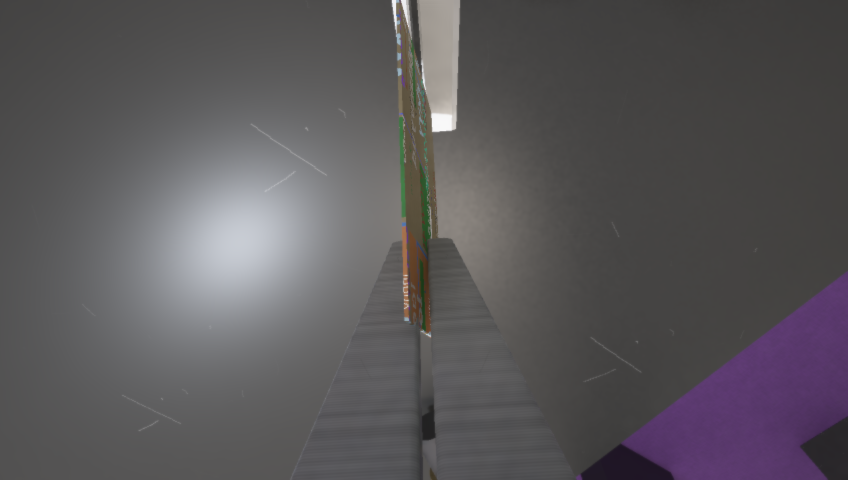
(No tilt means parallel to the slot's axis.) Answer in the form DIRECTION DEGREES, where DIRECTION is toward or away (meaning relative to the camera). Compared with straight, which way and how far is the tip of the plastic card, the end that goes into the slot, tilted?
toward 4

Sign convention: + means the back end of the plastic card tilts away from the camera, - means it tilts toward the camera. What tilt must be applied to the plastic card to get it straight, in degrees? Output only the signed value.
-4

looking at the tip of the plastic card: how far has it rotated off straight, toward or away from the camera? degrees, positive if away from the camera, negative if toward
-4°

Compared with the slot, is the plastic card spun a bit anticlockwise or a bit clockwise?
anticlockwise

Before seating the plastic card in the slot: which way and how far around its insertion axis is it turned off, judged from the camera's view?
counterclockwise 7°

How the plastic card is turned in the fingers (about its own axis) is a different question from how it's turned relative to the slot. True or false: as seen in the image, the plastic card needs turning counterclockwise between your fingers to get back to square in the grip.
False
